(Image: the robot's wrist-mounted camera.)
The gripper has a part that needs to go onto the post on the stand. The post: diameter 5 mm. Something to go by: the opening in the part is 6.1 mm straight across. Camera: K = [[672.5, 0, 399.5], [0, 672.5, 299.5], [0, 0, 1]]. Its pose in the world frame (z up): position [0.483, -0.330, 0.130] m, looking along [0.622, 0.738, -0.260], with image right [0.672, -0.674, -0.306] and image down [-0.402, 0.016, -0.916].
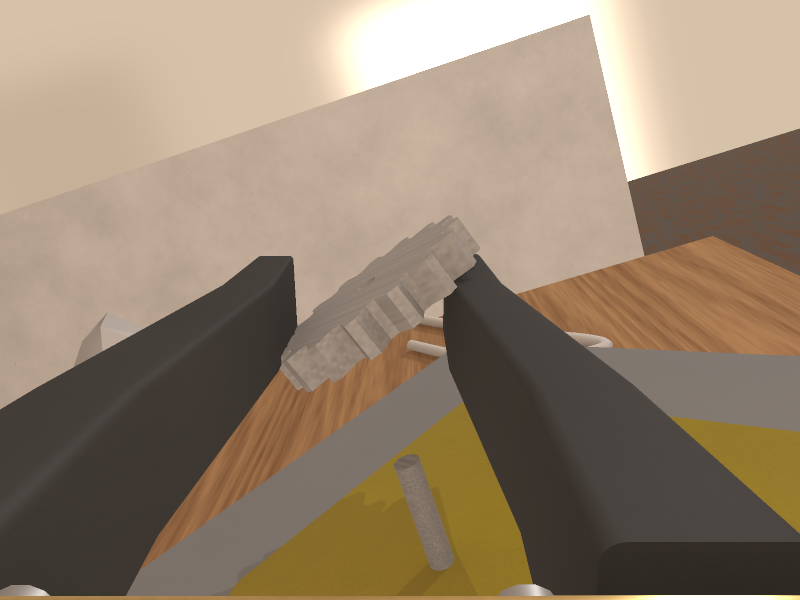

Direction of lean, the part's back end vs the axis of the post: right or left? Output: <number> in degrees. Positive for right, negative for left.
-19
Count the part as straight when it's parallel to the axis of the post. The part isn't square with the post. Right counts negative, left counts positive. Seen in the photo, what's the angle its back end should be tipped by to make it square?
-19°
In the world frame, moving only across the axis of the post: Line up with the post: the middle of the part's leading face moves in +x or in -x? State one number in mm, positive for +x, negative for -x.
-19.2
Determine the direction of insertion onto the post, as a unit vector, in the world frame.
[0.00, 0.00, -1.00]
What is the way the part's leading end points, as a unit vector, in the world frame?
[0.22, -0.25, -0.94]
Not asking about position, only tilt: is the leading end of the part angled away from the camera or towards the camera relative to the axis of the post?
Towards
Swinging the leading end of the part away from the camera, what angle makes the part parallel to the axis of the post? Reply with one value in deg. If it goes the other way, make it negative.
4
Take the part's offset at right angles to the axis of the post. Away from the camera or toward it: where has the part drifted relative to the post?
Away from it
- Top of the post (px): (406, 461)
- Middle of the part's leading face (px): (386, 314)
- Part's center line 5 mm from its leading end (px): (372, 296)
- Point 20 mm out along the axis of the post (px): (372, 367)
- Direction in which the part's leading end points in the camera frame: [0.60, 0.77, 0.20]
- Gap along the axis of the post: 21.7 mm
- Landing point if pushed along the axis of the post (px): (416, 403)
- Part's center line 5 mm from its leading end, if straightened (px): (379, 293)
